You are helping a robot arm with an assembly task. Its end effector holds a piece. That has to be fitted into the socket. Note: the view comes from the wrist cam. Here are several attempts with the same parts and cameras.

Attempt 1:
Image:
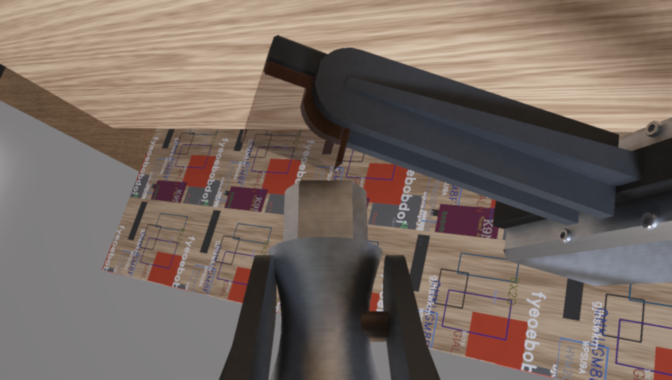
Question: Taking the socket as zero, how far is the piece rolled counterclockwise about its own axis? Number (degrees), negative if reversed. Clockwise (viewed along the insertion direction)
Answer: 17

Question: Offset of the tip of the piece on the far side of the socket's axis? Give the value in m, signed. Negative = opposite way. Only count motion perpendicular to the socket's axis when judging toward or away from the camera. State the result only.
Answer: 0.007
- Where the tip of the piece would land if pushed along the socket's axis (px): [328, 172]
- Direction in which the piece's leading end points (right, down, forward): [0.00, -0.91, 0.41]

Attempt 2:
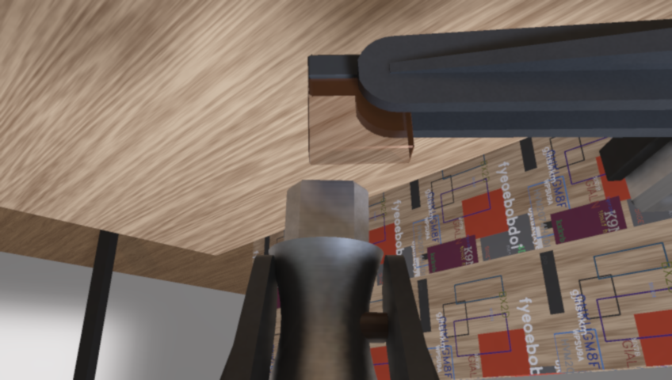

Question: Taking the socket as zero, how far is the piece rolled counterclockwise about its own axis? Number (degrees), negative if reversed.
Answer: 0

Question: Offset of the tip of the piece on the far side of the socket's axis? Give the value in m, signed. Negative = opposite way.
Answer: 0.013
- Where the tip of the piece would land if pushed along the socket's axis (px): [327, 178]
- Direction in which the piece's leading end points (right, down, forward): [0.01, -0.91, 0.40]

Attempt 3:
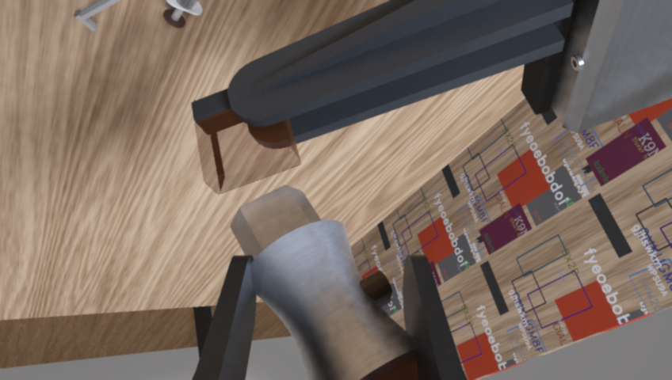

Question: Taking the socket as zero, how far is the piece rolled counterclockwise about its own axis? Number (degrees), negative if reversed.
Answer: -14

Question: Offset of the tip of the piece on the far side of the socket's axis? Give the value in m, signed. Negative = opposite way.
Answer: 0.003
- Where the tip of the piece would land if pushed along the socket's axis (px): [259, 177]
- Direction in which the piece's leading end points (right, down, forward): [-0.50, -0.72, 0.48]

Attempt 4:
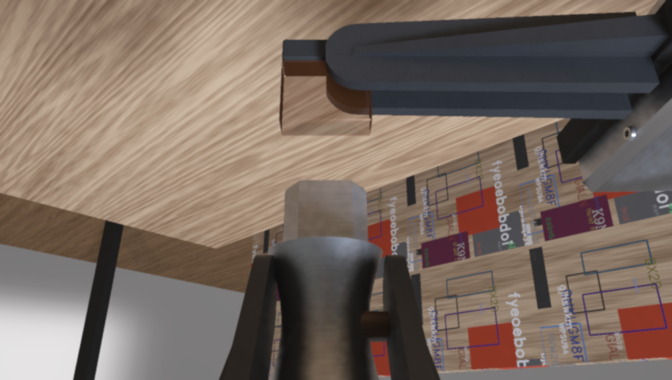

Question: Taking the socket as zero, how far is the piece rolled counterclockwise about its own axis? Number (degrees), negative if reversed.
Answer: 0

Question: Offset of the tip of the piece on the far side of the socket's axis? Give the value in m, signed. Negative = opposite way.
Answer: 0.000
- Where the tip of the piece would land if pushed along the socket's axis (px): [325, 128]
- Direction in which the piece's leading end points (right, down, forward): [0.00, -0.91, 0.41]
